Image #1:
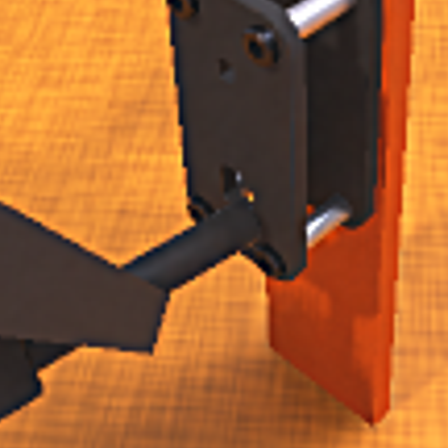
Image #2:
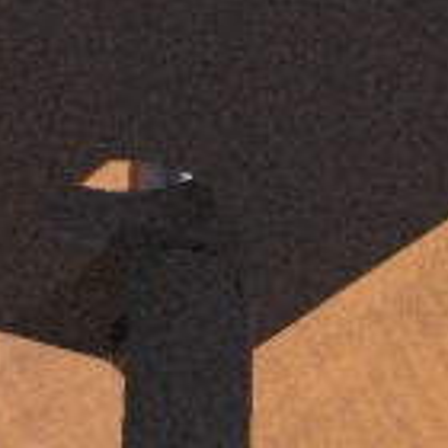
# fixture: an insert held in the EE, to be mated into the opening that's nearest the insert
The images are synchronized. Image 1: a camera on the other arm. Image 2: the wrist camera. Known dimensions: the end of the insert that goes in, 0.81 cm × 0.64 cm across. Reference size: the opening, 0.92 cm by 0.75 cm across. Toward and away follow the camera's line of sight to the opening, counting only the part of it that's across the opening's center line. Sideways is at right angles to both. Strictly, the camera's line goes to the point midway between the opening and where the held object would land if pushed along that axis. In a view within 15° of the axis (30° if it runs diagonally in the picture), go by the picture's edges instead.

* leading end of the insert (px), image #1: x=248, y=220
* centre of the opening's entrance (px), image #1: x=233, y=188
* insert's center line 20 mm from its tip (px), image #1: x=157, y=273
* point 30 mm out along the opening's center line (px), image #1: x=101, y=281
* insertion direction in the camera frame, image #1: [0.68, -0.49, 0.54]
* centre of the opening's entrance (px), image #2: x=122, y=207
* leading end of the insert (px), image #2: x=176, y=283
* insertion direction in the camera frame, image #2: [0.02, -0.75, 0.66]
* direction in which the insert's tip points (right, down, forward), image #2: [0.04, -0.69, 0.72]
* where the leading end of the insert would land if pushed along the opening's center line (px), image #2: x=177, y=256
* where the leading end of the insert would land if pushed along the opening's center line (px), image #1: x=254, y=215
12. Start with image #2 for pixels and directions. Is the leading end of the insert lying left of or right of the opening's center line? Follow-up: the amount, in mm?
3 mm right
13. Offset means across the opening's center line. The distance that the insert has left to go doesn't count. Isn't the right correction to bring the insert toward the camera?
Yes
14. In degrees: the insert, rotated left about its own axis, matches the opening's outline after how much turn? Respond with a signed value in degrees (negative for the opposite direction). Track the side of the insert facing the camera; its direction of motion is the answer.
-31
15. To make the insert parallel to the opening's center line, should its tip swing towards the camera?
yes
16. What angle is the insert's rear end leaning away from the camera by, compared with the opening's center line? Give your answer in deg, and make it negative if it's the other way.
-5
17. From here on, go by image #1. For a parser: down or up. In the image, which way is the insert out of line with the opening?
down
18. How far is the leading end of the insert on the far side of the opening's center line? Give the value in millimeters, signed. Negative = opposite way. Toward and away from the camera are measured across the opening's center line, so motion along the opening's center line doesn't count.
-1
